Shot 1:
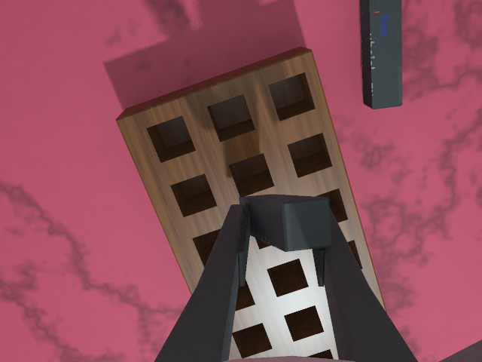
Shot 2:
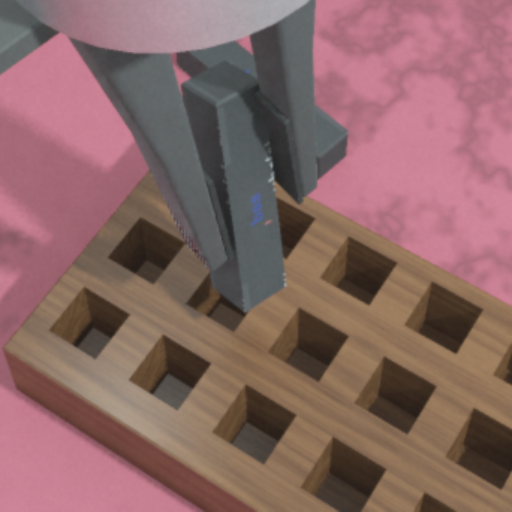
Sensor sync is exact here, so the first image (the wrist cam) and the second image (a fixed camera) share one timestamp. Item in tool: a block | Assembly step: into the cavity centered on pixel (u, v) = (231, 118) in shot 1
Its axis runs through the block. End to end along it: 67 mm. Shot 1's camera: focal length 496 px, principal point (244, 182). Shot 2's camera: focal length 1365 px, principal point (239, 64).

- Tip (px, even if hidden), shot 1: (256, 212)
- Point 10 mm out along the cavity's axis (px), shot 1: (232, 123)
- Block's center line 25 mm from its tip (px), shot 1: (271, 215)
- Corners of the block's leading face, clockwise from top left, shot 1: (240, 198), (270, 195), (273, 226), (242, 229)
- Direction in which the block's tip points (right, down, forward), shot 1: [-0.19, 0.01, 0.98]
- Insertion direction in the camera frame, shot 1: [-0.06, -0.31, 0.95]
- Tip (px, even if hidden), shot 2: (249, 288)
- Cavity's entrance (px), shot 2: (146, 250)
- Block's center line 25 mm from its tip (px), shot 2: (239, 216)
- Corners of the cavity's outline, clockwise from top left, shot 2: (140, 216), (186, 242), (153, 284), (107, 257)
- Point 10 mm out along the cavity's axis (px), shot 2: (144, 232)
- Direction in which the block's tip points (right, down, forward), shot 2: [0.11, 0.83, 0.54]
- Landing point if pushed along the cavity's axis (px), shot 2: (249, 320)
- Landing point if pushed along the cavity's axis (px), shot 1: (253, 197)
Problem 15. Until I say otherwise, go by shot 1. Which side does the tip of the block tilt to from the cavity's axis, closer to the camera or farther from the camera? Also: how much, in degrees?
17 degrees farther
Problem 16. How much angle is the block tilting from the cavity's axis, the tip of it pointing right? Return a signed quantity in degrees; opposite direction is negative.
-11
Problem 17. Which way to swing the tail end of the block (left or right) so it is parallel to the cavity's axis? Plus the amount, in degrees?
11 degrees left
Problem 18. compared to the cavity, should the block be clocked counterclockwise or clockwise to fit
counterclockwise
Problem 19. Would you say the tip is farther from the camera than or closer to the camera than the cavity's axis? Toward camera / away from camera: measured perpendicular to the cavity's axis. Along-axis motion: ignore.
Farther
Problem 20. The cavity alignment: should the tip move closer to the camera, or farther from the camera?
Closer
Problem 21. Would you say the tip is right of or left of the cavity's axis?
Right
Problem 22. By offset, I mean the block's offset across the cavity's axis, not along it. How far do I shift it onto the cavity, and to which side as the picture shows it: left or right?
2 mm to the left
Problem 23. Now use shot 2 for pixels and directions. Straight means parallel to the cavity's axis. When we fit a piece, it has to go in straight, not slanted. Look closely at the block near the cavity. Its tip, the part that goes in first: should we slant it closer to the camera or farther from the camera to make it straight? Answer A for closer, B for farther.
B
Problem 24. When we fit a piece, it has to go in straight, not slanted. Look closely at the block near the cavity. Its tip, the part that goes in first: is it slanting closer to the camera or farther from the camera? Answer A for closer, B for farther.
A
